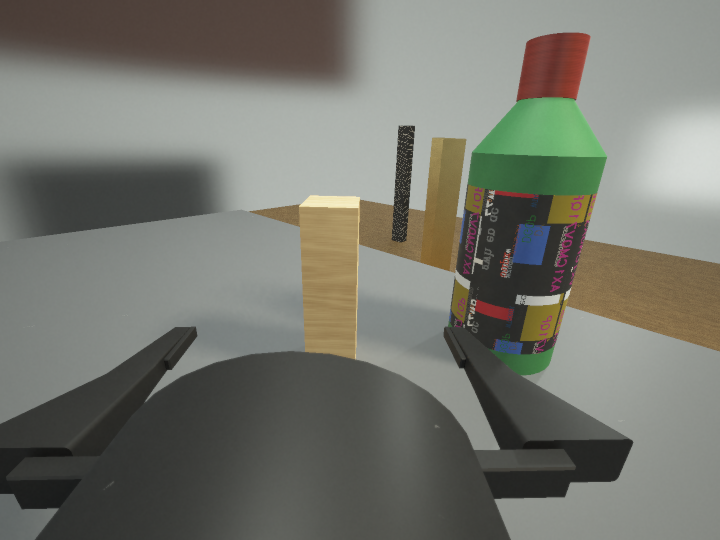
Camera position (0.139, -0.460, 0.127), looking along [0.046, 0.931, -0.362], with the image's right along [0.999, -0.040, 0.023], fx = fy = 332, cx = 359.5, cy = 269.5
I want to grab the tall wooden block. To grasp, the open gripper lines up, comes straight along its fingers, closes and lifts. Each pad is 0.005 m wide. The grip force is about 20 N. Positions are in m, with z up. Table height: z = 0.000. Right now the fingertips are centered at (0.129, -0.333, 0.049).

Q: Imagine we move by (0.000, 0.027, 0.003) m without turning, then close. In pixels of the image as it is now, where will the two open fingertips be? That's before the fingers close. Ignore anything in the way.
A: (219, 296) and (430, 297)

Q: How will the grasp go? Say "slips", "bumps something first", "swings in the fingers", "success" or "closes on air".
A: closes on air
